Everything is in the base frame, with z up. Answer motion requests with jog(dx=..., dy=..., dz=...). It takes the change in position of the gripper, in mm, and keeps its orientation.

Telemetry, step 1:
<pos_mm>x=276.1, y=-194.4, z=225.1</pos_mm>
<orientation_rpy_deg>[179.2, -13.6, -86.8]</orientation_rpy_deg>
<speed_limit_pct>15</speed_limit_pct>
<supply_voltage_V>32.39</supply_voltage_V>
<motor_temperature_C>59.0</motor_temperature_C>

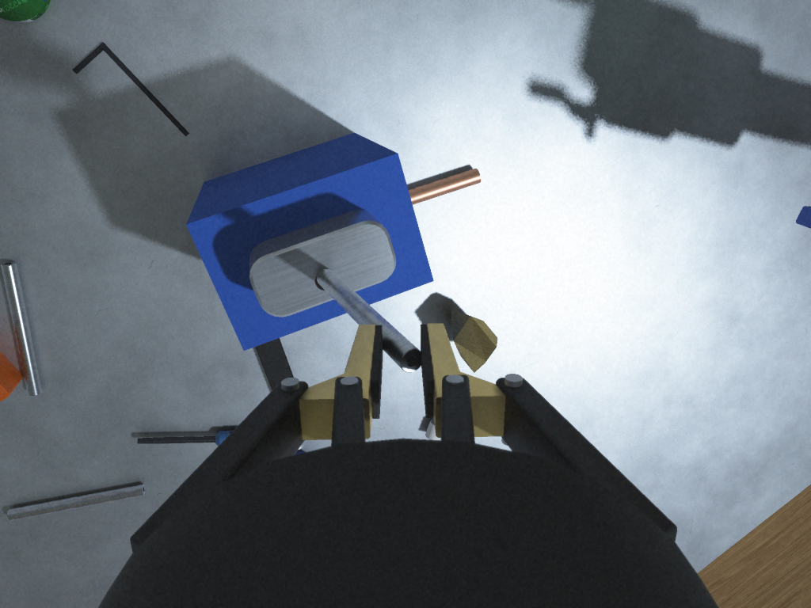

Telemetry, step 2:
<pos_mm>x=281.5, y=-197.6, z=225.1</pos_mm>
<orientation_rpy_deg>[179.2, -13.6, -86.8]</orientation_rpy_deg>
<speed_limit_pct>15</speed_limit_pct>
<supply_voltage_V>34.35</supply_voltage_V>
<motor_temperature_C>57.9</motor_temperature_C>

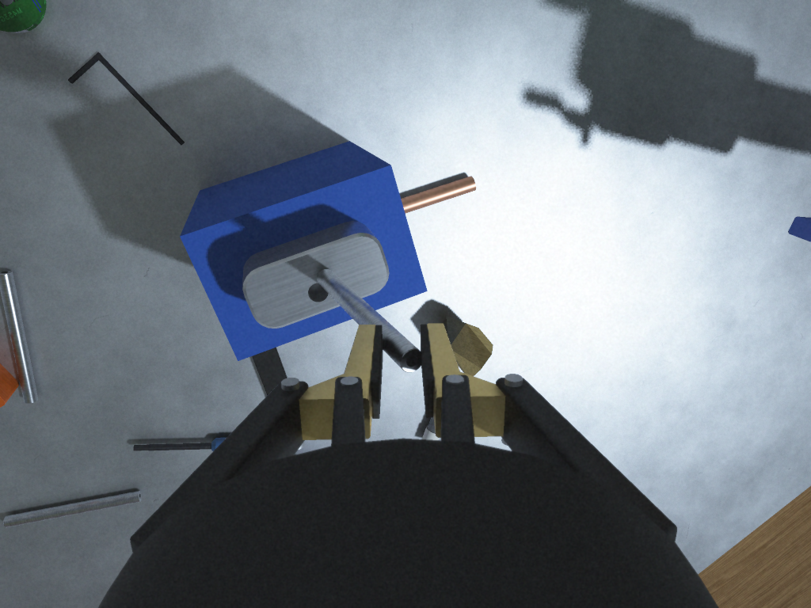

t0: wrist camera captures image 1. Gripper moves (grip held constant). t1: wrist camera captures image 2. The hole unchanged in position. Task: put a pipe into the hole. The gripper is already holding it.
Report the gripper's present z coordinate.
225.1
